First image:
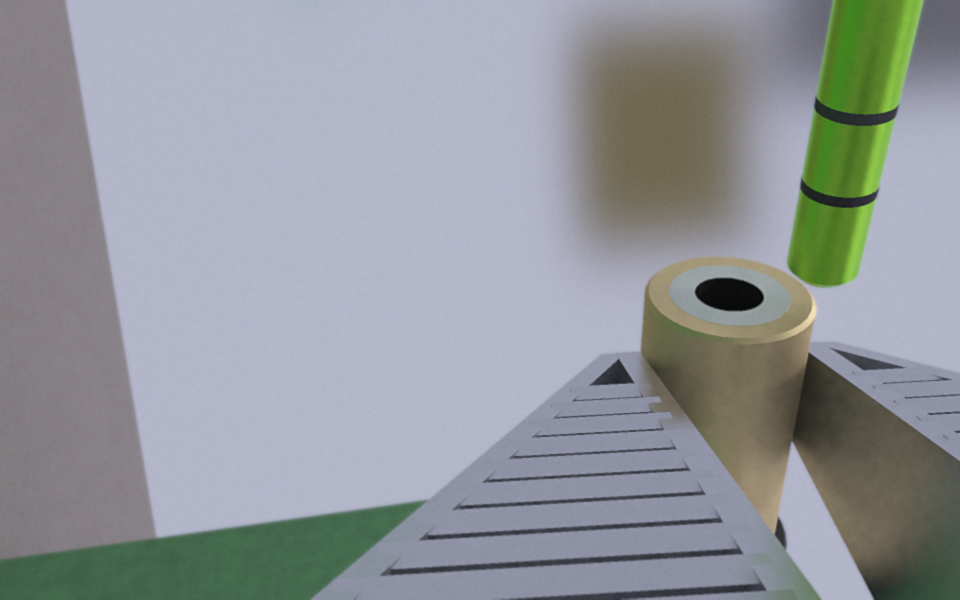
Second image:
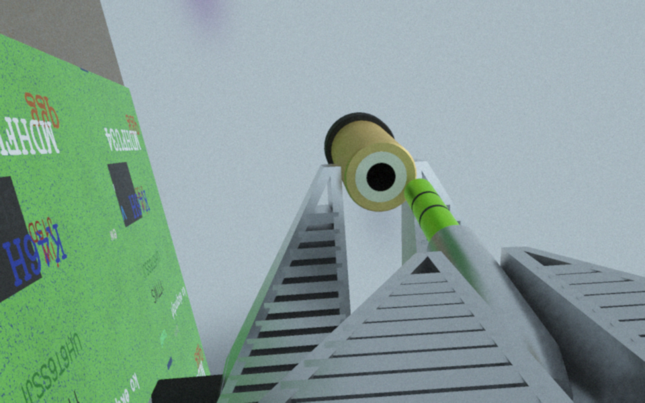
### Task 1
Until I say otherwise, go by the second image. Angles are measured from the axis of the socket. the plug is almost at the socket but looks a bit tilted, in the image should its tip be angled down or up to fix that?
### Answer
its tip should be angled down.
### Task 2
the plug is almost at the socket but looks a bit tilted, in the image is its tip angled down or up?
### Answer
its tip is angled up.
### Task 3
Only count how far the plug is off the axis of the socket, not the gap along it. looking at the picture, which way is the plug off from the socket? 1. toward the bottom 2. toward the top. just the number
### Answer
1
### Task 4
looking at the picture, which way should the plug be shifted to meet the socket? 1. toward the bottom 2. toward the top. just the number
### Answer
2
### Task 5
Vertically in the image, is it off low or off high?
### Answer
Low
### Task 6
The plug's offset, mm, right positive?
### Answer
7.6 mm
